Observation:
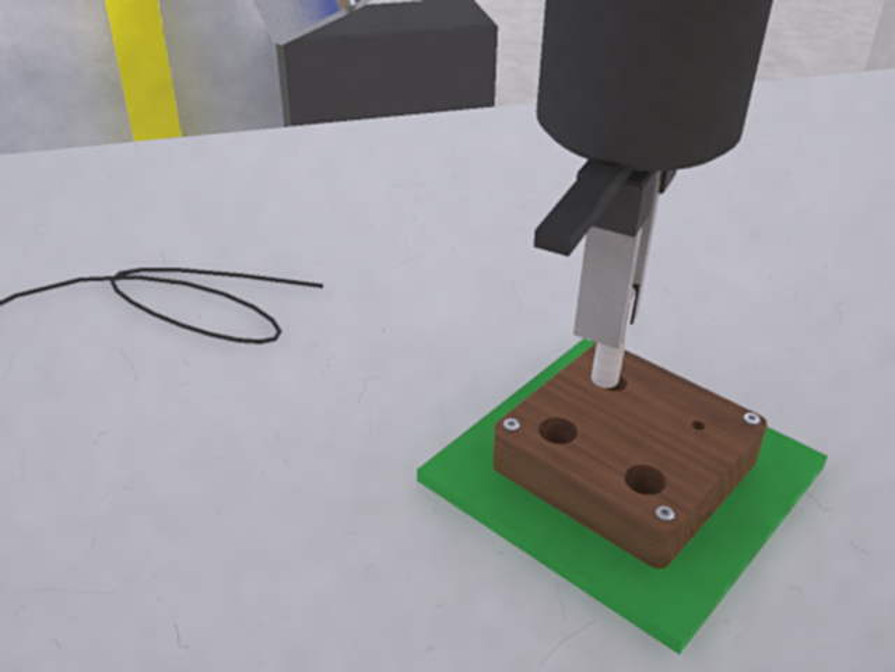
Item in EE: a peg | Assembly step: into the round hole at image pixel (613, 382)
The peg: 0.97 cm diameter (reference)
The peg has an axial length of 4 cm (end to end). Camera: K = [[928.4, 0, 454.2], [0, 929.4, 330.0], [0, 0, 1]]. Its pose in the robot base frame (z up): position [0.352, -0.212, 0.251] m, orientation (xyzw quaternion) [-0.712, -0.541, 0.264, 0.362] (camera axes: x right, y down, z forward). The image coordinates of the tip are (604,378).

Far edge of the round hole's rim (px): (615,374)
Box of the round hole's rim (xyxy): [600, 373, 627, 390]
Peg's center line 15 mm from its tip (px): (610,347)
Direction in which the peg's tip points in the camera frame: [-0.02, 0.74, 0.67]
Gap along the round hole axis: 11.8 mm
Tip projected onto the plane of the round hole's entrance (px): (601,402)
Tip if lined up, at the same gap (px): (617,357)
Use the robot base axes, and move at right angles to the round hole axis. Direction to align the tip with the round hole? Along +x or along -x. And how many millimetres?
-x, 9.7 mm
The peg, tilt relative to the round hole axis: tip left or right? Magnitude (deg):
Left, 2°
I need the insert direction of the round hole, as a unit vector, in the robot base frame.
[0.00, 0.00, -1.00]
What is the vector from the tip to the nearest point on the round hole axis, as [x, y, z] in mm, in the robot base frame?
[-9.7, 9.3, 0.0]
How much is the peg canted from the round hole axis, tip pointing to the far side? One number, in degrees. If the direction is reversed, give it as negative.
5
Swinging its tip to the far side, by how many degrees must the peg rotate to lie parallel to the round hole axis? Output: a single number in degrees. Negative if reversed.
-5
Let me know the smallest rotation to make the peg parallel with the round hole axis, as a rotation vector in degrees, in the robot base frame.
[-1, -5, 0]
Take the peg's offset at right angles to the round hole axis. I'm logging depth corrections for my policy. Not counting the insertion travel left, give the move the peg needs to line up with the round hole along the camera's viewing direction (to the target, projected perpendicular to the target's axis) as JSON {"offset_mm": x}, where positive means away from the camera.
{"offset_mm": 13.0}
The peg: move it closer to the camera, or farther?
Farther
